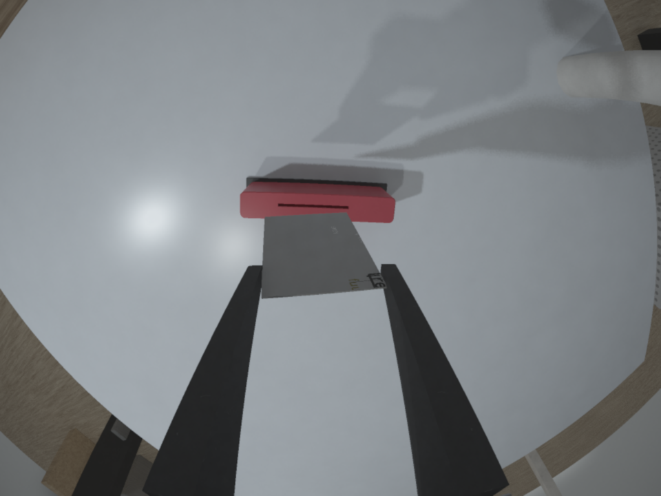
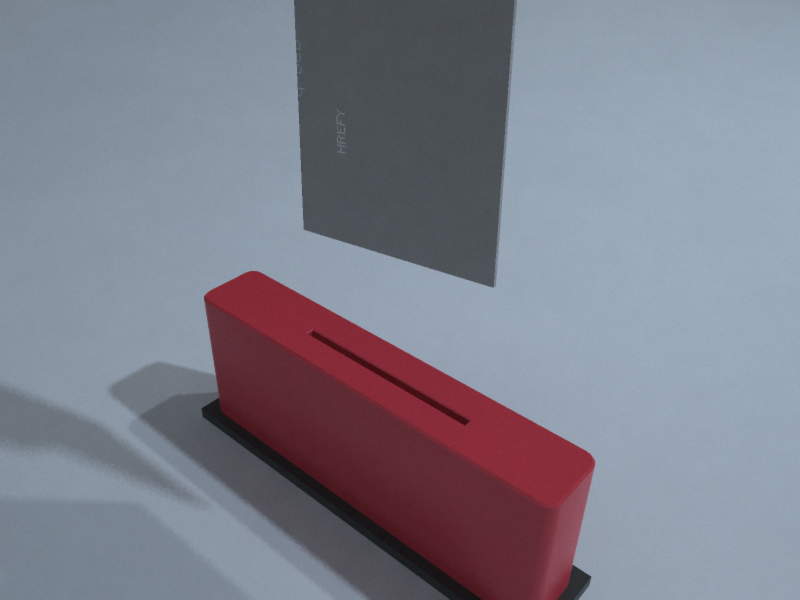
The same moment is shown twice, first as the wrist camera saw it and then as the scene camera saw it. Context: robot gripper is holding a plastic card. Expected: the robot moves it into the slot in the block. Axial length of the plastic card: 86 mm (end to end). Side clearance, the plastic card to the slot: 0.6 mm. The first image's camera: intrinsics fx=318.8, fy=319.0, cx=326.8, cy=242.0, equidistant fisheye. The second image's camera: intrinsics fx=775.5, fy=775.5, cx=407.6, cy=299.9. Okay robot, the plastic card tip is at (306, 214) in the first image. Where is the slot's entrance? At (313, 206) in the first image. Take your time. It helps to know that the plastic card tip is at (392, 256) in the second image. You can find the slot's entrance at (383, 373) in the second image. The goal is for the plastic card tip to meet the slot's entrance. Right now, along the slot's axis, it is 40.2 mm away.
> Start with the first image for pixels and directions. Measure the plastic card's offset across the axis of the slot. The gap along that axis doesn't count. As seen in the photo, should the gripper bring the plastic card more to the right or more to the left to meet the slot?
It should bring it more to the right.

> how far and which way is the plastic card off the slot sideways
5.7 mm left

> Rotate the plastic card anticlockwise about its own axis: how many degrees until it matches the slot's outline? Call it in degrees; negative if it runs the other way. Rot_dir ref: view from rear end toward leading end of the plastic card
-3

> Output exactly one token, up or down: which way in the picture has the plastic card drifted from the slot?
up

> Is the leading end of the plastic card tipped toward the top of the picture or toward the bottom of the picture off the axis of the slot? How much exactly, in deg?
7° up

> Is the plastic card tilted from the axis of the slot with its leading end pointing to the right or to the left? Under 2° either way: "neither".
left

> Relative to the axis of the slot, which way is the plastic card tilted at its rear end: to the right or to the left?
right
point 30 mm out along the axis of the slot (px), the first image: (314, 216)
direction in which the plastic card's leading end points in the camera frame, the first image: [-0.16, -0.46, 0.88]
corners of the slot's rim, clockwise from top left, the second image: (308, 333), (313, 329), (469, 419), (463, 424)
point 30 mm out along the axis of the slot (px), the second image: (383, 277)
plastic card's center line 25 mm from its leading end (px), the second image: (393, 147)
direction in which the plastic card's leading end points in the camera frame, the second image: [-0.02, 0.90, 0.43]
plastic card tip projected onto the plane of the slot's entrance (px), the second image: (390, 390)
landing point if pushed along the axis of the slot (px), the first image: (306, 201)
